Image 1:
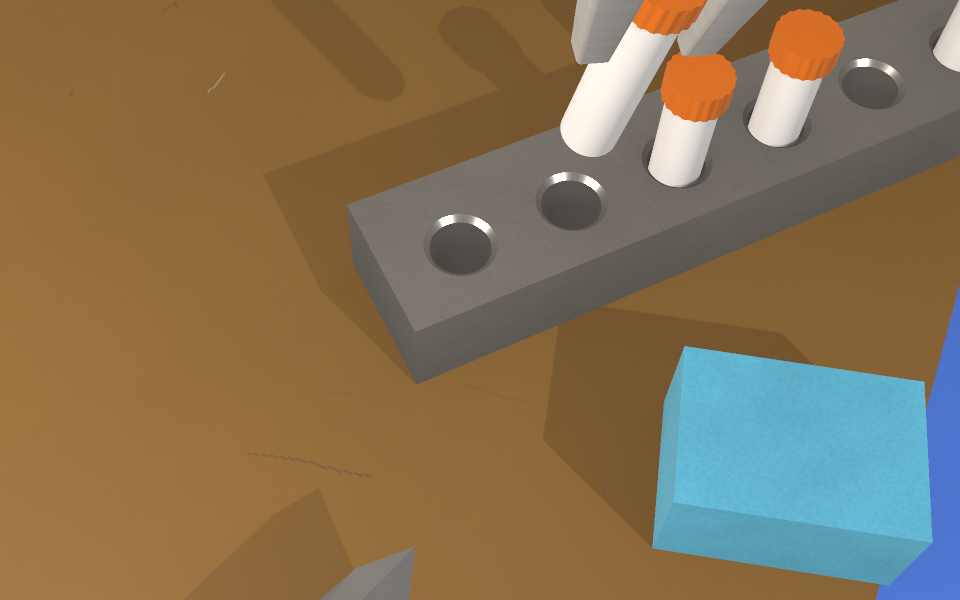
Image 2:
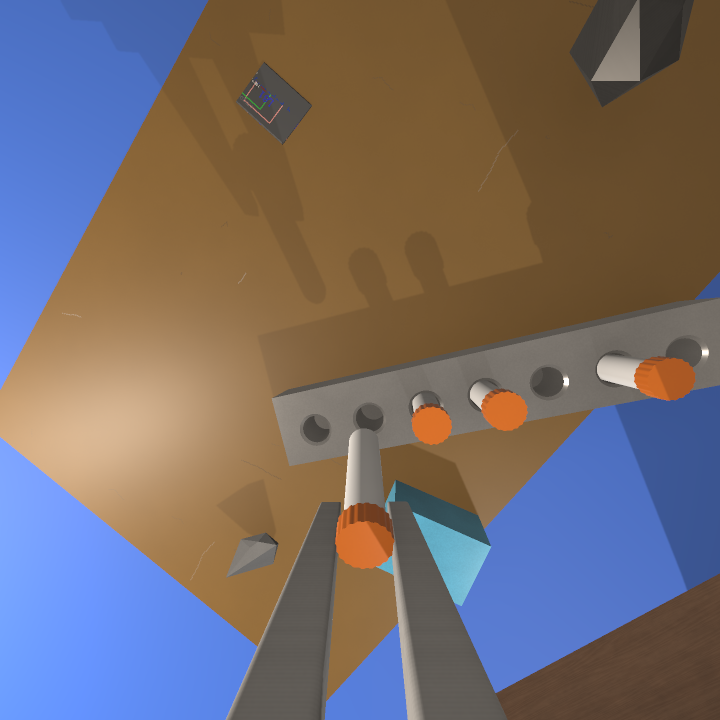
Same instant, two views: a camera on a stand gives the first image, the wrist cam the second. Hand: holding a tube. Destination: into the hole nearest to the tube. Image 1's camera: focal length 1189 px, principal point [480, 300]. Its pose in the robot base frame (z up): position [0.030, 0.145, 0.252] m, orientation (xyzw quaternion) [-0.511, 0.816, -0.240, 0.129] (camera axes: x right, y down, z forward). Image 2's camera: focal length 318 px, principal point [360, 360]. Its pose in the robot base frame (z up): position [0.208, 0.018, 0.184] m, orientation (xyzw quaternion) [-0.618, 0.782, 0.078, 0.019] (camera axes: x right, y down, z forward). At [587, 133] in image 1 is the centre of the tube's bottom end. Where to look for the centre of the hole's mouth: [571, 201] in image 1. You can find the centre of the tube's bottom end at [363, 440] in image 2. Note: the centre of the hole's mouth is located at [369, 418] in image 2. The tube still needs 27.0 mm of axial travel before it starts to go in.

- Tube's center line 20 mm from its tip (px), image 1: [614, 82]
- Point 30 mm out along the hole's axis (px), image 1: [585, 118]
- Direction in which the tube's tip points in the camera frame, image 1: [-0.19, 0.39, 0.90]
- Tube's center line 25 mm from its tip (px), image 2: [364, 476]
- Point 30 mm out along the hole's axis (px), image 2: [362, 439]
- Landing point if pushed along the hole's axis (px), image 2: [369, 422]
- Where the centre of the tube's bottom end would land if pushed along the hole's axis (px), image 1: [574, 206]

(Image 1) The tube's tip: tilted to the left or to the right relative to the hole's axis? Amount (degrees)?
10° left

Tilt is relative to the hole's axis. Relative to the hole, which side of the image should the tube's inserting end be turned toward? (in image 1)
Right

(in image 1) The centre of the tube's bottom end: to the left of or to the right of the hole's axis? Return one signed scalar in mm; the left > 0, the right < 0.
-1.0

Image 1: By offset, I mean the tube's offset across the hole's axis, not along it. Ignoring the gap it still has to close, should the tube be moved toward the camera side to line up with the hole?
No

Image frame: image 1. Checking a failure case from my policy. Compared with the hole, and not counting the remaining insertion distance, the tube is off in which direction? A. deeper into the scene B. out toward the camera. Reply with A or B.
B

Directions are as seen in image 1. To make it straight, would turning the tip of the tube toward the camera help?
Yes

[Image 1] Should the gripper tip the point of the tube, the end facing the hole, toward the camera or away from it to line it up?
Toward the camera

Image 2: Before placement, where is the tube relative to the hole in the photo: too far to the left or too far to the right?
It's too far to the right.

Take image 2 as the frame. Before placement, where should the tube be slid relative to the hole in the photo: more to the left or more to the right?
It should be slid more to the left.

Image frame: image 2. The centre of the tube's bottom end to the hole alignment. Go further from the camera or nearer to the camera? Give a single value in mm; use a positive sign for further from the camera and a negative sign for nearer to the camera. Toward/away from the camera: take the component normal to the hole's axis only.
-1.6
